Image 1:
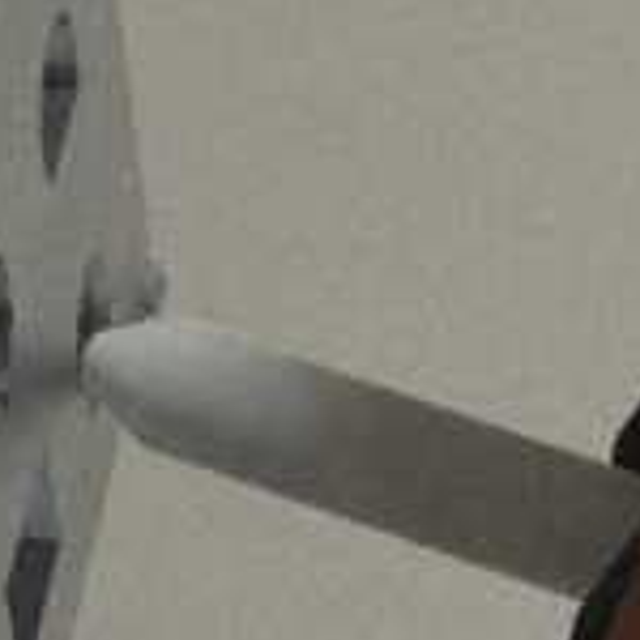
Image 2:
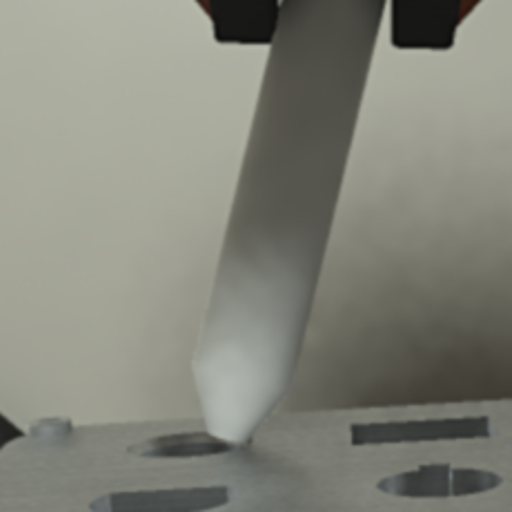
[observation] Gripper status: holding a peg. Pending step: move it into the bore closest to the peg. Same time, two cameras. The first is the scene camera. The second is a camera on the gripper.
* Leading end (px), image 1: [92, 356]
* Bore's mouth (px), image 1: [94, 332]
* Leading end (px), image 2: [227, 437]
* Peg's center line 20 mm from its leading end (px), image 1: [330, 440]
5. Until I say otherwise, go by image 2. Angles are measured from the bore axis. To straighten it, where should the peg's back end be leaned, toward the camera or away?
It should be leaned toward the camera.
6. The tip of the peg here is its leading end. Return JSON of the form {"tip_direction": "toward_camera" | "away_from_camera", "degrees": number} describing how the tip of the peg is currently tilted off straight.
{"tip_direction": "toward_camera", "degrees": 3}
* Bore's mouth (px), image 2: [190, 444]
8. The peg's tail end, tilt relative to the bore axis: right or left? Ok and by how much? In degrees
17° right
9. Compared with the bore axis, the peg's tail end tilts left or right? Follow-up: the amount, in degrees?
17° right
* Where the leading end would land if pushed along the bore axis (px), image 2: [228, 444]
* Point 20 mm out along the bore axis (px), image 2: [178, 252]
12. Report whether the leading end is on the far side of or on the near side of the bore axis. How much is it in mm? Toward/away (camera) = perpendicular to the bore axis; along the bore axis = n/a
1.8 mm to the near side
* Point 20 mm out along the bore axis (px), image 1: [349, 348]
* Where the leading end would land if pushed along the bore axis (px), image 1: [82, 356]
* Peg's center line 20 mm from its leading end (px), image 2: [273, 248]
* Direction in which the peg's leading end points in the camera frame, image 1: [-0.94, -0.32, 0.14]
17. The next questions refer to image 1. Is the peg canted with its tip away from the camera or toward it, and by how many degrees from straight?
Tip away from the camera, 9°
